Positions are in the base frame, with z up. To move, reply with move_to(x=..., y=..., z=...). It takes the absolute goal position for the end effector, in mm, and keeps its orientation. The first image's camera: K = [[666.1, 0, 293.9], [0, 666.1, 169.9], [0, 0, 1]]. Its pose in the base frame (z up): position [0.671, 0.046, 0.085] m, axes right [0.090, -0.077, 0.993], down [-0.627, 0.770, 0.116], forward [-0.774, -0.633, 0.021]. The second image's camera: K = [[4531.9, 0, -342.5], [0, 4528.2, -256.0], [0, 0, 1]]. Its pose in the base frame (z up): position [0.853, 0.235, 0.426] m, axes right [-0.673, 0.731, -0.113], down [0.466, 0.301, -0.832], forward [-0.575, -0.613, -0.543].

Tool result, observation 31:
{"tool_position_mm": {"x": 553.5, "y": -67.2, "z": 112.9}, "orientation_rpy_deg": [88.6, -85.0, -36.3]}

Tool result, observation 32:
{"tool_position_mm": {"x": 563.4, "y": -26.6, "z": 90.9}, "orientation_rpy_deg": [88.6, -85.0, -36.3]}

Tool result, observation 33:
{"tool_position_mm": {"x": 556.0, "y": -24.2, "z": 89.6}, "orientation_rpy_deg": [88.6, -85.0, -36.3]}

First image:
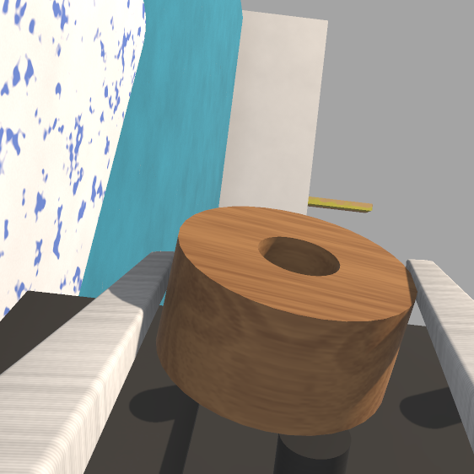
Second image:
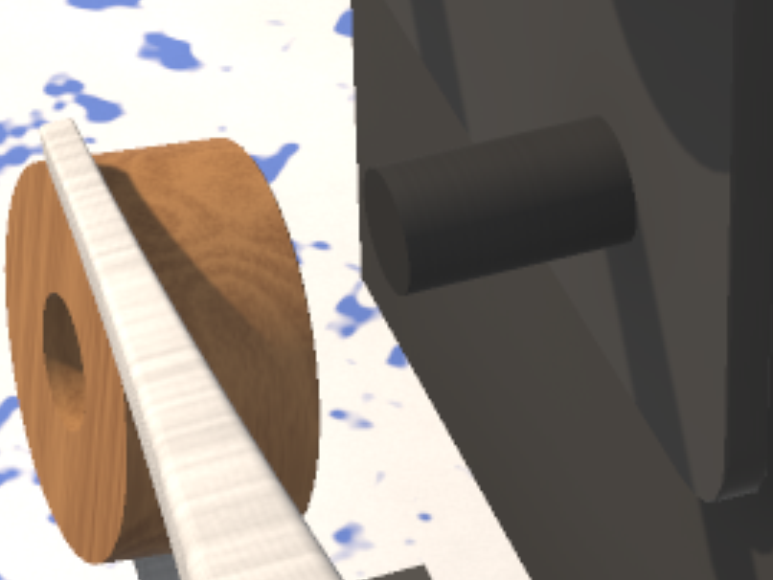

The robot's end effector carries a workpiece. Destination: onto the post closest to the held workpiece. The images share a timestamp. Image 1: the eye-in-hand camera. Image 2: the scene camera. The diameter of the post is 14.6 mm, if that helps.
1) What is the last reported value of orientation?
[88.6, -85.0, -36.3]

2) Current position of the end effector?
{"x": 556.0, "y": -24.2, "z": 89.6}
